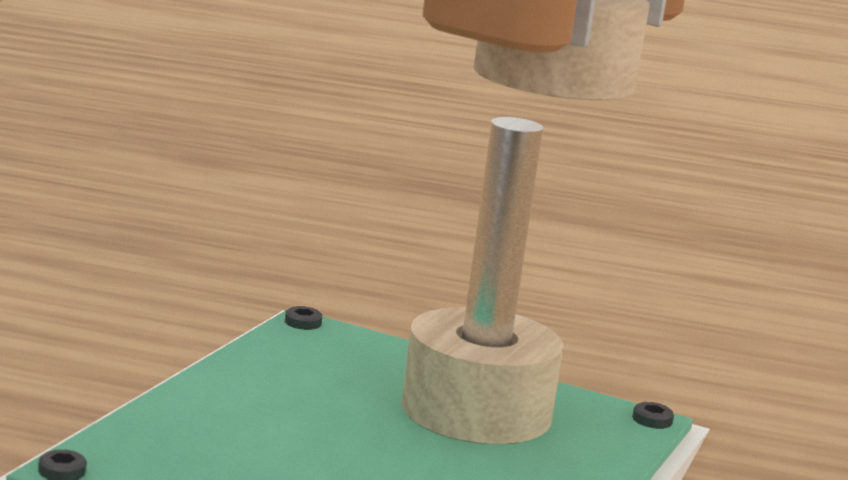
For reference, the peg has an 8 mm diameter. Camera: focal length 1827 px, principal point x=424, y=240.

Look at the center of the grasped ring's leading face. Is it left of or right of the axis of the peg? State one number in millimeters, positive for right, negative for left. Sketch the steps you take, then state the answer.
Leading end at x=553, y=80, peg at x=517, y=124
Gap along the axis ≈ 8.3 mm
Pushed straight on, it lands at x=545, y=133
Its miss has a component of 29.6 px right
Scale that way ≈ 6.58 px/mm
Offset = 29.6 / 6.58 = 4.5 mm
Answer: 4.5
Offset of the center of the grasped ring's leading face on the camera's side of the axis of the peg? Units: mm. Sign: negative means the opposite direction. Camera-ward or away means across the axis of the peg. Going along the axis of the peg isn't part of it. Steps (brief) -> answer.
Leading end at x=553, y=80, peg at x=517, y=124
Gap along the axis ≈ 8.3 mm
Pushed straight on, it lands at x=545, y=133
Its miss has a component of 4.7 px closer to the camera
Scale that way ≈ 1.62 px/mm
Offset = 4.7 / 1.62 = 2.9 mm
Answer: 2.9
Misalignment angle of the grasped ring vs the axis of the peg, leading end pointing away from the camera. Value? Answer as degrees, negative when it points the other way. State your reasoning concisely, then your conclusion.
If it were straight, the grasped ring would be seen about 77° from end-on
It's seen about 79° from end-on
Its tail end leans 79 - 77 = 2° farther from the camera, so its leading end points closer to the camera
Answer: -2
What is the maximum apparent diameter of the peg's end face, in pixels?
52 px
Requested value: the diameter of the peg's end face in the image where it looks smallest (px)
13 px
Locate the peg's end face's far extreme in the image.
x=518, y=118
